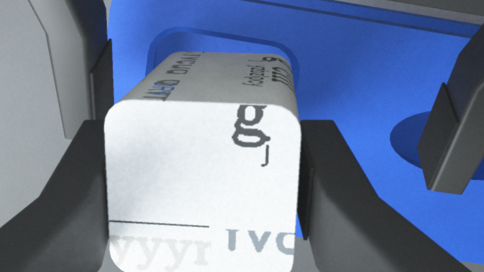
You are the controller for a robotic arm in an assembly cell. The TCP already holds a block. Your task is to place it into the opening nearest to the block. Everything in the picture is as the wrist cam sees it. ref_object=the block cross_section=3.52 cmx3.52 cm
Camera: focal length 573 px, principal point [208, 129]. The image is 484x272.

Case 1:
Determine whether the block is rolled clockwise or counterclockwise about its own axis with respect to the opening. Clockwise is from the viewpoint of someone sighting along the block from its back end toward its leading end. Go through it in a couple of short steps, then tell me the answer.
Across its leading end, its midline runs from [162, 113] to [289, 118]
Matched to the opening, that would run from [163, 103] to [288, 128]
So it's rolled about 9° counterclockwise
So: counterclockwise
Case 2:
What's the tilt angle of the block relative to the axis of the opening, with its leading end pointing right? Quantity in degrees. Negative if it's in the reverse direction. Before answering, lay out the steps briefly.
Leading end at [225, 115]
50 mm back along its center line: [204, 183]
If it were straight, that would be at [225, 215]
The difference has a component of 21.9 px left
At about 5.12 px/mm, that's 21.9 / 5.12 = 4.3 mm
Its back end leans asin(4.3 / 50) = 5° that way, so its leading end points right
So: 5
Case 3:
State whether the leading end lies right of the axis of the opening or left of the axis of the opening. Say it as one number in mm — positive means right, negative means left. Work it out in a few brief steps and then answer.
Leading end at [225, 115], opening at [216, 105]
Gap along the axis ≈ 11.1 mm
Pushed straight in, it lands at [225, 101]
Its miss has a component of 8.8 px right
Scale that way ≈ 3.39 px/mm
Offset = 8.8 / 3.39 = 2.6 mm
So: 2.6
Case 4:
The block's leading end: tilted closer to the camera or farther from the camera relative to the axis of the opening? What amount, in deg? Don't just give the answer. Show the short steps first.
If it were straight, the block would be seen about 23° from end-on
It's seen about 16° from end-on
Its back end leans 23 - 16 = 7° closer to the camera, so its leading end points farther from the camera
So: farther, 7°
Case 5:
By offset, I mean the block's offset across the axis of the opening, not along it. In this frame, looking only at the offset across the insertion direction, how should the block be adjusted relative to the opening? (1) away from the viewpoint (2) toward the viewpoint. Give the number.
1
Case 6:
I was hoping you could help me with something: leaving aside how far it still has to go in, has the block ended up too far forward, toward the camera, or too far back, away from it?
forward
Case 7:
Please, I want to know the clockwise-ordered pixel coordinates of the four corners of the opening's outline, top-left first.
[157, 29], [298, 52], [269, 174], [142, 155]
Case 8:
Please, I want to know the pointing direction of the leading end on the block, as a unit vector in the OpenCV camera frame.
[0.11, -0.28, 0.95]
